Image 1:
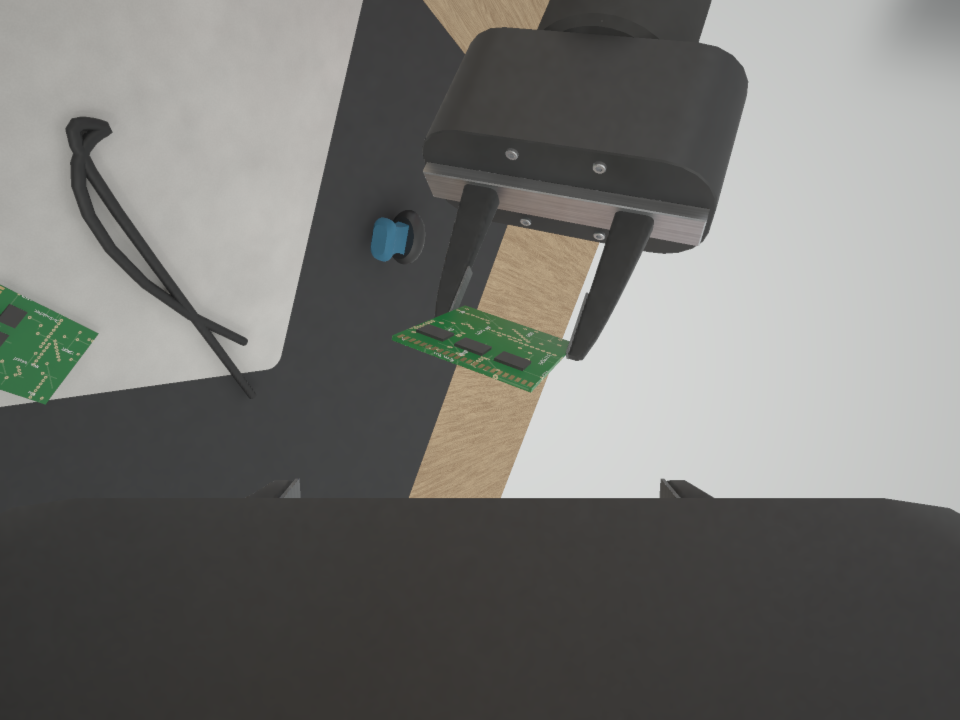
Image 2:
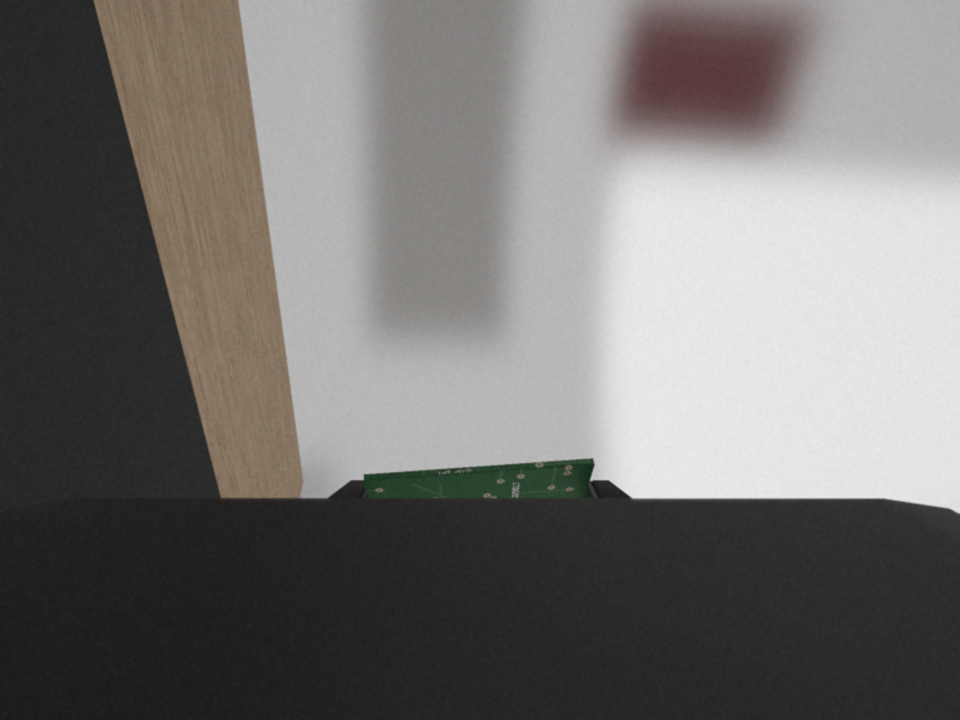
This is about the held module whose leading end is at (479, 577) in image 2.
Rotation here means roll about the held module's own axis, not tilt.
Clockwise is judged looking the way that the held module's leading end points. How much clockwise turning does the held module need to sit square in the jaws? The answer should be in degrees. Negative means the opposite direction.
+5
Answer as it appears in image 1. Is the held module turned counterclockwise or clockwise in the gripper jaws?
Clockwise
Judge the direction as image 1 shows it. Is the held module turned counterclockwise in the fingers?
No
